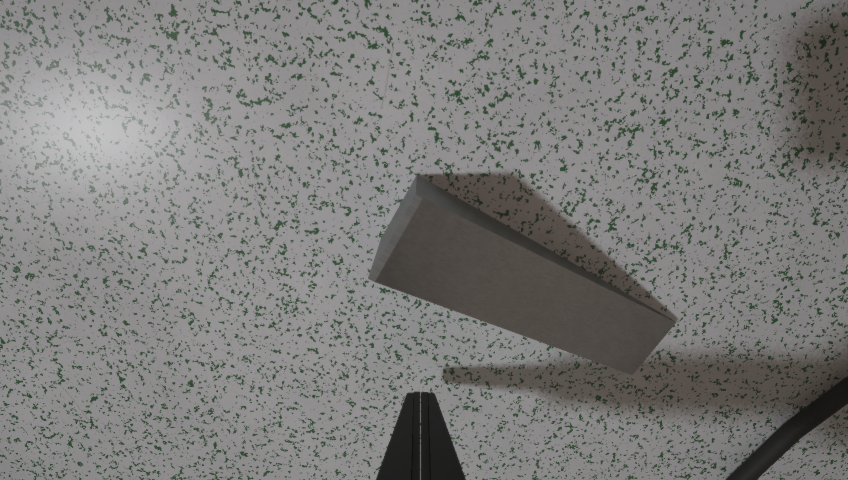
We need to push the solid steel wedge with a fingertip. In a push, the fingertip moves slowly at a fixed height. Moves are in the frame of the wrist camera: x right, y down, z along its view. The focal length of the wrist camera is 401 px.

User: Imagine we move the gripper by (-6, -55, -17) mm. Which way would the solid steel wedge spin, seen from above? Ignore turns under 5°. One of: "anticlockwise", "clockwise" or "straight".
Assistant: clockwise

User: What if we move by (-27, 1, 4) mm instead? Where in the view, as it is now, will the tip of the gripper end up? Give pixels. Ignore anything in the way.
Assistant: (342, 398)

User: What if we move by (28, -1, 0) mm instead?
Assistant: (502, 395)

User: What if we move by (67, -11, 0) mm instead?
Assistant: (616, 367)
